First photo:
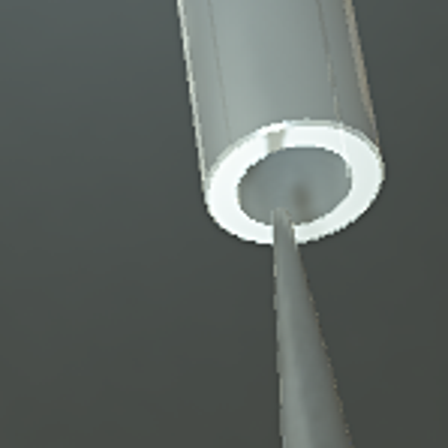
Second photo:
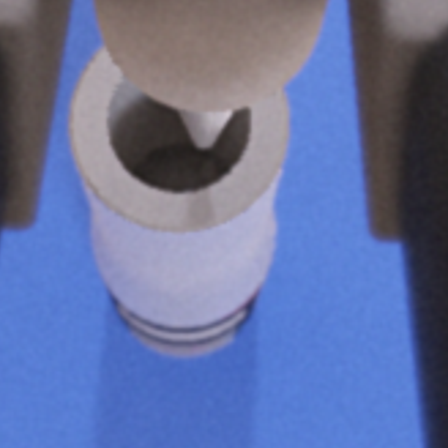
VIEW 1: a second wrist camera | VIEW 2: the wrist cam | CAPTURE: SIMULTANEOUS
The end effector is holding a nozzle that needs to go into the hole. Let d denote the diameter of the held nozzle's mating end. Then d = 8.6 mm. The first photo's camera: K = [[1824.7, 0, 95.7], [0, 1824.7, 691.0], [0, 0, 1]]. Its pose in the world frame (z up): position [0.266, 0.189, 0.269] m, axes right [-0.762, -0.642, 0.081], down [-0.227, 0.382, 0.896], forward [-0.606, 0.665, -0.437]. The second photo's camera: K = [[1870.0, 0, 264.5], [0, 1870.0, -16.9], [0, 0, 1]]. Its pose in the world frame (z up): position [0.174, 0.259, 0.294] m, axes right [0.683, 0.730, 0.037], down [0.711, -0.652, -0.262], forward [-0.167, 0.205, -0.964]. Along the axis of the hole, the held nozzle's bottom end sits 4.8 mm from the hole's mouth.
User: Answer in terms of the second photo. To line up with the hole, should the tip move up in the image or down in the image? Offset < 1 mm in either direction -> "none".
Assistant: Up

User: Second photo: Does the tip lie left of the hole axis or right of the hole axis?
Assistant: Right

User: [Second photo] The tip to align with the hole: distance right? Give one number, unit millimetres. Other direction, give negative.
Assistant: -2

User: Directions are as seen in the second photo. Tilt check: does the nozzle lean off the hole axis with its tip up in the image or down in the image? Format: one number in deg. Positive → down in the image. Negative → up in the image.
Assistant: 0

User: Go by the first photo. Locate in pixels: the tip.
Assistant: (280, 213)

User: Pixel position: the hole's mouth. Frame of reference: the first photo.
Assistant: (294, 187)

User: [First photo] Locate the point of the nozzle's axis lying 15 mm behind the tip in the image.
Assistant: (299, 338)

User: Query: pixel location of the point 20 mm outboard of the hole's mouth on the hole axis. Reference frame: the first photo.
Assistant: (321, 350)

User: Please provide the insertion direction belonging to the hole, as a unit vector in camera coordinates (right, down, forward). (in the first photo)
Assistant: [-0.08, -0.90, 0.44]

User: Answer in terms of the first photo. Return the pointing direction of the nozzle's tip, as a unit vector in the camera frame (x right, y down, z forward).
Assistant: [-0.08, -0.90, 0.44]

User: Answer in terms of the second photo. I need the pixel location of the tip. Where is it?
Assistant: (203, 137)

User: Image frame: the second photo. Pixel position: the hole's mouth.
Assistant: (179, 121)

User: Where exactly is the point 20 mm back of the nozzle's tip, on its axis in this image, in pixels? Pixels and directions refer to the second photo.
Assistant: (206, 83)

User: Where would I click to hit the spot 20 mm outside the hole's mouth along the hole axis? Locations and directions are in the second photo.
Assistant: (177, 67)

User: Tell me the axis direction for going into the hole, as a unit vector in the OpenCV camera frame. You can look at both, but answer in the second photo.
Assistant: [-0.04, 0.26, 0.96]

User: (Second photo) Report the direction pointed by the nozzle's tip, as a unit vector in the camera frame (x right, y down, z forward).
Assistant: [-0.04, 0.26, 0.96]

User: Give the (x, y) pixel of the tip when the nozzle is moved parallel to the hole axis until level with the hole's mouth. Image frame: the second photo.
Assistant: (203, 148)

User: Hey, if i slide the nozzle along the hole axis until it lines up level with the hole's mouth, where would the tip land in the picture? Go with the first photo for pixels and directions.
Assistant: (274, 175)

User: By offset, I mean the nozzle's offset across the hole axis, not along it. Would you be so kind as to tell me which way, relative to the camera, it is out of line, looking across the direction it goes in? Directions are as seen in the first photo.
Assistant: Toward the camera
